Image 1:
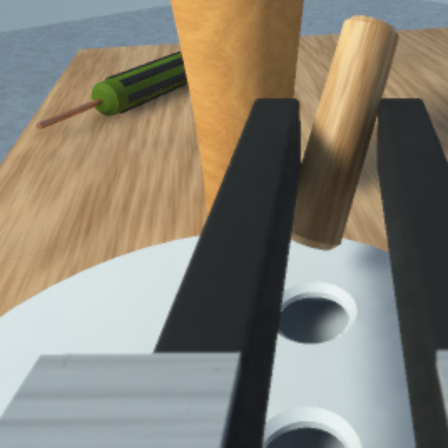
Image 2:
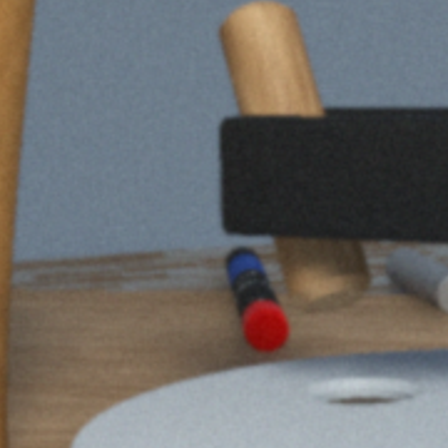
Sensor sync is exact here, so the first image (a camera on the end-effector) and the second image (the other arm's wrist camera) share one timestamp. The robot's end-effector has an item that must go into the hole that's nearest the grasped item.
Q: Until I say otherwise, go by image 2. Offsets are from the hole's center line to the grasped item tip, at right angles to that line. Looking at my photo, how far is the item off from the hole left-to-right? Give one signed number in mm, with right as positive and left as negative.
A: -5 mm

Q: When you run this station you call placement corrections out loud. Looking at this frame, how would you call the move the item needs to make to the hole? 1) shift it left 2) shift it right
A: 2

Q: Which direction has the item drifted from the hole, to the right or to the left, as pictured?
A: It has drifted to the left.

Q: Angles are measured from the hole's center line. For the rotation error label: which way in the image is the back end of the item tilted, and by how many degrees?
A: Left, 14°

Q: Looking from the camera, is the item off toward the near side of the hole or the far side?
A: Far side

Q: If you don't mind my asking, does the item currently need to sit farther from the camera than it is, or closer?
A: closer

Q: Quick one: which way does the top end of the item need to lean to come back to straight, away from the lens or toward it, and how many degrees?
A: Toward the lens, 27°

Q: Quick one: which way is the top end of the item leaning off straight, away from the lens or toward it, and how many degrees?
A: Away from the lens, 27°
